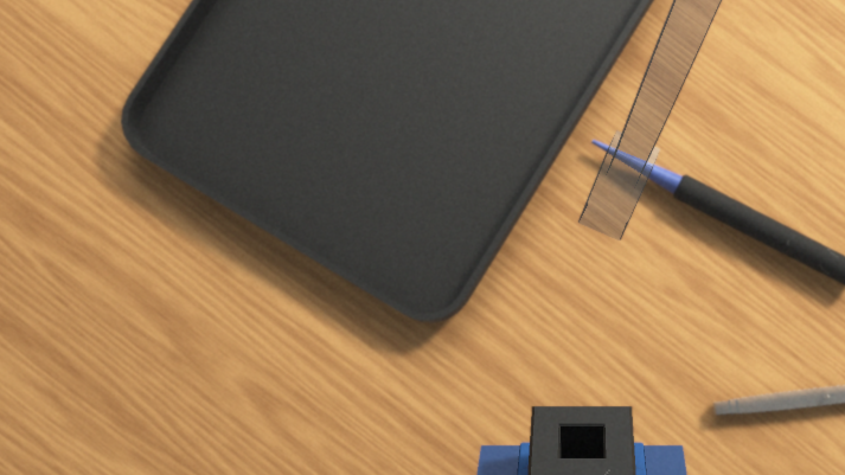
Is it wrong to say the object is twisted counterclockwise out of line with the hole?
Yes
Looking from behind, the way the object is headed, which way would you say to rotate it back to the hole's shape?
Counterclockwise.
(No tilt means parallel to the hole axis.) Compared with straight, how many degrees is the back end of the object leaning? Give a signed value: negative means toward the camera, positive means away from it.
+3°
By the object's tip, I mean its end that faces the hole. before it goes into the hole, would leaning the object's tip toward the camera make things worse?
yes
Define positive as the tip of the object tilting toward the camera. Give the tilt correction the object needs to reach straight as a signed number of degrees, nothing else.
-3
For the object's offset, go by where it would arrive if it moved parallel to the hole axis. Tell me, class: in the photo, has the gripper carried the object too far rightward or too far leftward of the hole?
It has carried it too far rightward.
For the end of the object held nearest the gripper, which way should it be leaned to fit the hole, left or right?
left
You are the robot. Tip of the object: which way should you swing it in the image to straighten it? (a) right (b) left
a
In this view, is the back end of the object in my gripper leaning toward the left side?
No
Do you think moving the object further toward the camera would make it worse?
No
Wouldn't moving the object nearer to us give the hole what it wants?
Yes
